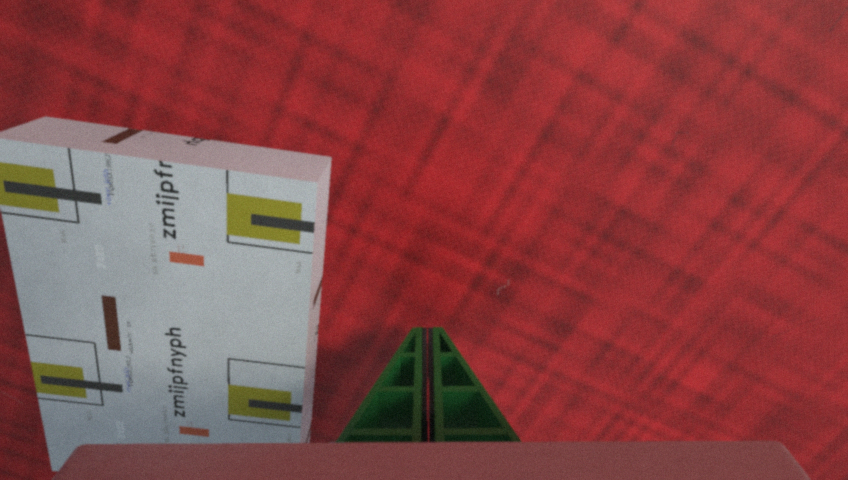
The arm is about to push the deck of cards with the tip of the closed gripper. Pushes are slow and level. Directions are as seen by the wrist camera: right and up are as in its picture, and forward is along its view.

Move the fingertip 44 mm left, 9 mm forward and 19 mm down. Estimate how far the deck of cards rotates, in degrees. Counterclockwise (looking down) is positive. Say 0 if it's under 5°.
-18

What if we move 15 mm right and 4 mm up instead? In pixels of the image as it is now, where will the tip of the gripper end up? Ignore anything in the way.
[484, 339]

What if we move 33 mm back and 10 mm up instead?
[428, 337]

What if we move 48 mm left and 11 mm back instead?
[229, 364]

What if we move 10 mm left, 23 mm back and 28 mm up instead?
[381, 249]
